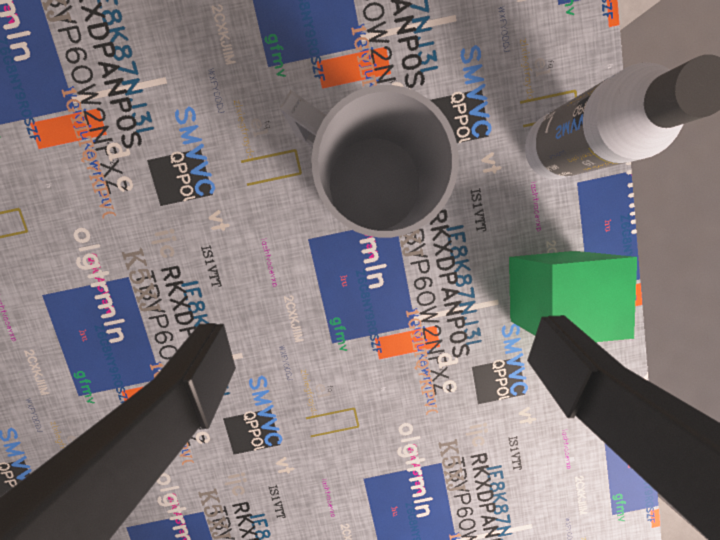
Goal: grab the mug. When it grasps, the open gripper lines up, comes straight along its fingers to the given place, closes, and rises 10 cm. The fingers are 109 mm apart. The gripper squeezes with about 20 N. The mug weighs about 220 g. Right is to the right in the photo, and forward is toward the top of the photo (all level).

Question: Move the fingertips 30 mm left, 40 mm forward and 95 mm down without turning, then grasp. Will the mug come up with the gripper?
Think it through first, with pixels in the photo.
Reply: Open fingertips: (239, 230) and (407, 228)
Their height above the table: 57 mm
Way in: a finger hits the mug at (417, 227).
Answer: No.

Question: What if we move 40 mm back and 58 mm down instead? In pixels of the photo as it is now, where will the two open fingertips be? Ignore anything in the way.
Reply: (275, 375) and (468, 370)

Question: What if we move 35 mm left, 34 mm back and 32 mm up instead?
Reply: (58, 515) and (464, 501)
